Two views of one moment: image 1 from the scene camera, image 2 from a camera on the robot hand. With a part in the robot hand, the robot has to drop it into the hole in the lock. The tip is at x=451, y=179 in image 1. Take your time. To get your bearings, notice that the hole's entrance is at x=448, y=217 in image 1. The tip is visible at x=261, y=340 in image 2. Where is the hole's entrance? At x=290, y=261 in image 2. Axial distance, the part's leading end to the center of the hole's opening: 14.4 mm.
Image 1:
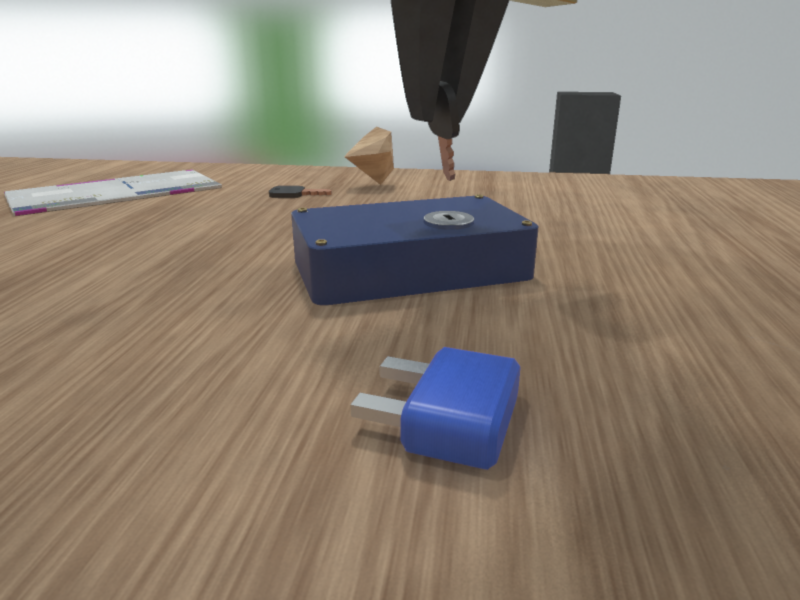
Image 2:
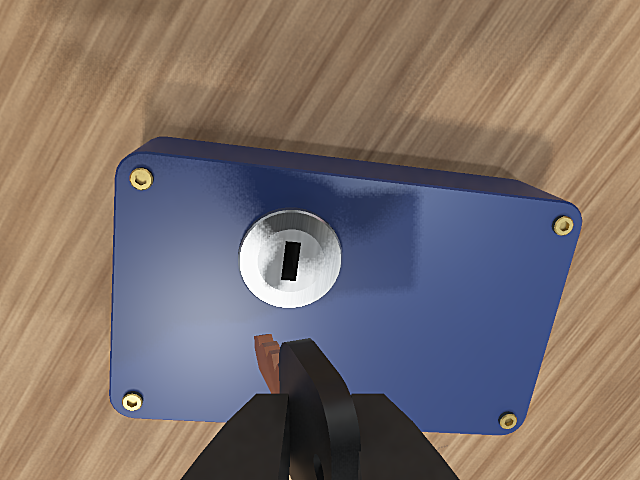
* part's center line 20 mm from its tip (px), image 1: x=444, y=137
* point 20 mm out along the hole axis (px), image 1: x=450, y=172
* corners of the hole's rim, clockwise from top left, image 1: x=441, y=214, x=448, y=214, x=456, y=219, x=449, y=220
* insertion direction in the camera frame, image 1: [0.00, 0.92, 0.40]
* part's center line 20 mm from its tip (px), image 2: x=290, y=391
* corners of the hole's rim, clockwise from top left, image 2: x=285, y=241, x=301, y=242, x=296, y=281, x=280, y=279
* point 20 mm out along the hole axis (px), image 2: x=297, y=299
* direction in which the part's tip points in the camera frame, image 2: [-0.33, -0.24, 0.91]
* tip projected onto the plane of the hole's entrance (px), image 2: x=260, y=309
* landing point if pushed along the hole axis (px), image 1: x=450, y=209
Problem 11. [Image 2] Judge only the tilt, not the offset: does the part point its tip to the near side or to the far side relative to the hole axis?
far side
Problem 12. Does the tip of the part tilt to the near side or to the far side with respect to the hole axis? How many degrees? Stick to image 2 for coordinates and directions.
2.5° to the far side
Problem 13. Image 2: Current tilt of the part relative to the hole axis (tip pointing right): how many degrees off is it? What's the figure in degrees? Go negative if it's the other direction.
-13.3
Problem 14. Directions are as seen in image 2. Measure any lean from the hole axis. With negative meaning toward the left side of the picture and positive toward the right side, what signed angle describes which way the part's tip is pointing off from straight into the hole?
-13.3°
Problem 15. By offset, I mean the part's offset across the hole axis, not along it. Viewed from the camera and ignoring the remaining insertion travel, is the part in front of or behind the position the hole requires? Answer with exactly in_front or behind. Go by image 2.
behind
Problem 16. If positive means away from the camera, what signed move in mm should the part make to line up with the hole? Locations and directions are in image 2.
-10.6 mm
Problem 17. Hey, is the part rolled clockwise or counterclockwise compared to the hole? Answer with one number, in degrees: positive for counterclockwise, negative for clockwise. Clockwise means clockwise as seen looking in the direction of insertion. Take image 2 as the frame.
8.0
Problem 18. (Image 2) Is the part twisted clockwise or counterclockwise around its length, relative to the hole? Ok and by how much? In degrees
8.0° counterclockwise
